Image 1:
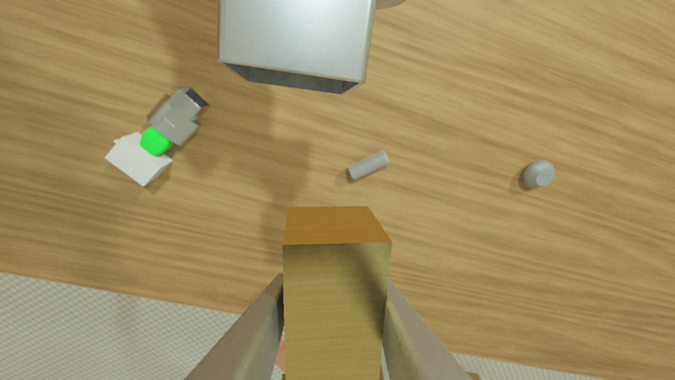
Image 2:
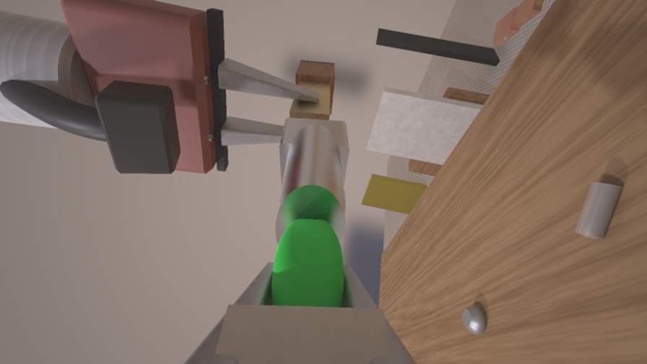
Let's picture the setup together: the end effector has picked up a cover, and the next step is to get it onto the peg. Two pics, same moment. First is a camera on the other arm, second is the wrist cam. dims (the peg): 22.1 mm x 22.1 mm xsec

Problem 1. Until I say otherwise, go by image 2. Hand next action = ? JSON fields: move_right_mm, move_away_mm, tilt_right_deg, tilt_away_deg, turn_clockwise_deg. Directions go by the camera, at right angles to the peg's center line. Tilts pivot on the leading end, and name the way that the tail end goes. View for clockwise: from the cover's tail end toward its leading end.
{"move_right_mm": -3.8, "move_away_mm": 9.0, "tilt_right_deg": -2, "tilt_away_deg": -5, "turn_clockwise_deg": 1}

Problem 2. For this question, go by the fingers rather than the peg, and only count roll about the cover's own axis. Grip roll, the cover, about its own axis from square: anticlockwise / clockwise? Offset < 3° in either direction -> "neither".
neither

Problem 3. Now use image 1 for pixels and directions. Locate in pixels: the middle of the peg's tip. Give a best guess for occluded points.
(333, 221)

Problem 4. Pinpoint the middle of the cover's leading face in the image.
(295, 82)

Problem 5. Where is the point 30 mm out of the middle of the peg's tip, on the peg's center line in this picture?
(337, 87)

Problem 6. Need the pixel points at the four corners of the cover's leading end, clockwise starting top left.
(213, 59), (367, 82), (344, 95), (244, 81)

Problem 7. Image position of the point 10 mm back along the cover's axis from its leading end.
(299, 31)

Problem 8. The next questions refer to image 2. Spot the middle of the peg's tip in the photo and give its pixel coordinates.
(308, 131)

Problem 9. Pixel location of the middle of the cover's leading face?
(314, 144)

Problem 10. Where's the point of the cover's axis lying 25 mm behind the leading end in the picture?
(312, 181)

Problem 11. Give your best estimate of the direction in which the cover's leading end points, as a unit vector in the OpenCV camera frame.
[0.00, -0.67, 0.74]

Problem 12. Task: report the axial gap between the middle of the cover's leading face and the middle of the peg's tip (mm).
31.2

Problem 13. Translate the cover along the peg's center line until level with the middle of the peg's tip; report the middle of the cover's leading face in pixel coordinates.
(317, 117)

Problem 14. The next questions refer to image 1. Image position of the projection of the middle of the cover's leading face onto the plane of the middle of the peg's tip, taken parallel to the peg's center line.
(296, 215)

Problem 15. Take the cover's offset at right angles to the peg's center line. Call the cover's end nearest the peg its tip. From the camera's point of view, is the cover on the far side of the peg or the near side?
The far side

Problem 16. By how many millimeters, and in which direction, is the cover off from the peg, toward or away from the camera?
4.1 mm away from the camera

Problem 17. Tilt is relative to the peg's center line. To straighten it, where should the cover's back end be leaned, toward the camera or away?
It should be leaned toward the camera.

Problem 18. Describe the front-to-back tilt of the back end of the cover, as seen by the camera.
Leaning away from the camera
